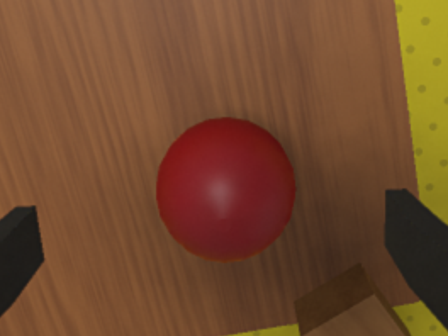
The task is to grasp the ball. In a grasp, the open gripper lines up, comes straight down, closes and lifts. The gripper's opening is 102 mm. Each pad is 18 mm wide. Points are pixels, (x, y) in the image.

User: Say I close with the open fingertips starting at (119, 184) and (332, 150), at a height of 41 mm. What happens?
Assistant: It's held firmly, and lifts cleanly.
